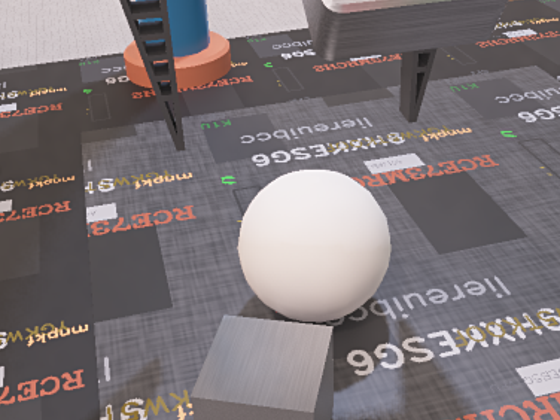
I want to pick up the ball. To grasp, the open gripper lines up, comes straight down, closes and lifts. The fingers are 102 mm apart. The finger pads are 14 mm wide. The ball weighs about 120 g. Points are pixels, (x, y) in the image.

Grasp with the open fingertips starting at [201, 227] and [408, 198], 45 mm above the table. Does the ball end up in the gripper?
Yes.
